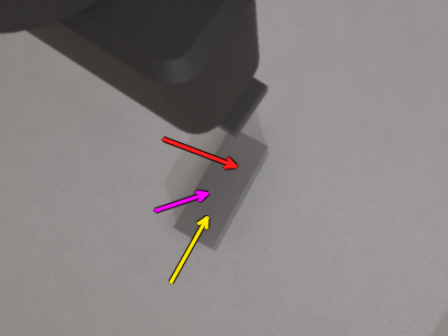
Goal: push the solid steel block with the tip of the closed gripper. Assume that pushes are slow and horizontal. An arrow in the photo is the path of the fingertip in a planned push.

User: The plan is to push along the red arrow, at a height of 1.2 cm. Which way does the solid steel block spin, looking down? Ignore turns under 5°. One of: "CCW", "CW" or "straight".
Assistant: CW

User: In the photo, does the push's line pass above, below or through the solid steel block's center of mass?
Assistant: Above it

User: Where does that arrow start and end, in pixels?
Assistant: From [164, 139] to [235, 166]
